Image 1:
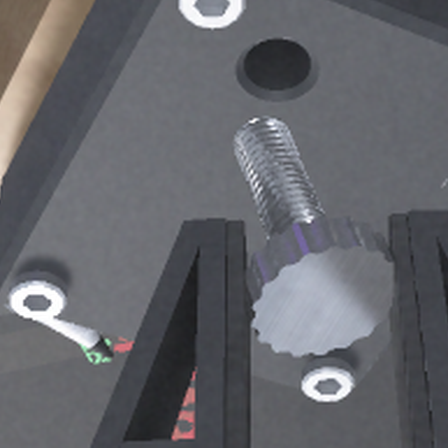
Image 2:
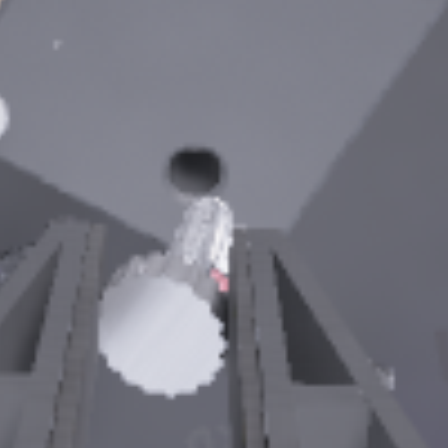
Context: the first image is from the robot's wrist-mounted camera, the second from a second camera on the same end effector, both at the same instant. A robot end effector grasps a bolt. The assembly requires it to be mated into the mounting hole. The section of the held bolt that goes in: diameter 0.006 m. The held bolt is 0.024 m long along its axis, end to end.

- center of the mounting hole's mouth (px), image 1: (277, 70)
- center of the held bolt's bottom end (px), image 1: (260, 137)
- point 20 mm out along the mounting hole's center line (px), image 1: (281, 201)
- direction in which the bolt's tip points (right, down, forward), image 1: [-0.30, -0.63, 0.72]
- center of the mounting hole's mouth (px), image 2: (194, 175)
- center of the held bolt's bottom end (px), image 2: (210, 216)
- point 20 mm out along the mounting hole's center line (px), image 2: (195, 260)
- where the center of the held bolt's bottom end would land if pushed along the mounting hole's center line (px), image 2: (209, 175)
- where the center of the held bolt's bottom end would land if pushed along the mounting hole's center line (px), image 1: (259, 71)

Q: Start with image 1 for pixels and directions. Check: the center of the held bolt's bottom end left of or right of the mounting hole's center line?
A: left

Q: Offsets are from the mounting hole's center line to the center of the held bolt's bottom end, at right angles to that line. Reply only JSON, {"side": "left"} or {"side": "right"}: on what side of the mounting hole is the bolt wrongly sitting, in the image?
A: {"side": "left"}

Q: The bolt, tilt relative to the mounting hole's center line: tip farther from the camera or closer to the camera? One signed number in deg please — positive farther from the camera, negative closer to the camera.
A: 1

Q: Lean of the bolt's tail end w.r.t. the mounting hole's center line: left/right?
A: right

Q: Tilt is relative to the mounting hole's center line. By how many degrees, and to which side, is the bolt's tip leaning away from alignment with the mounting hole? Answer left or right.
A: 14 degrees, left
